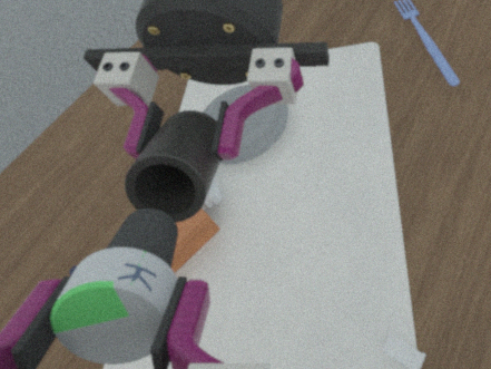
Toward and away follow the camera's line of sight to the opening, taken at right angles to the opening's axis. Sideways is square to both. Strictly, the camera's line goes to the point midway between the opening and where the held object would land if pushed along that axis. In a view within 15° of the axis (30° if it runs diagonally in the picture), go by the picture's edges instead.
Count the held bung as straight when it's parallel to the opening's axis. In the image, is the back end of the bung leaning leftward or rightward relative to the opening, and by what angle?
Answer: Rightward, 3.8°
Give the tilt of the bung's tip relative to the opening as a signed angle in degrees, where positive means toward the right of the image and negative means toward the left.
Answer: -3.8°
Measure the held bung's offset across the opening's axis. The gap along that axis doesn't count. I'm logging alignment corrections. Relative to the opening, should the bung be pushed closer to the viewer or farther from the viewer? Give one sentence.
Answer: It should be pushed closer to the viewer.
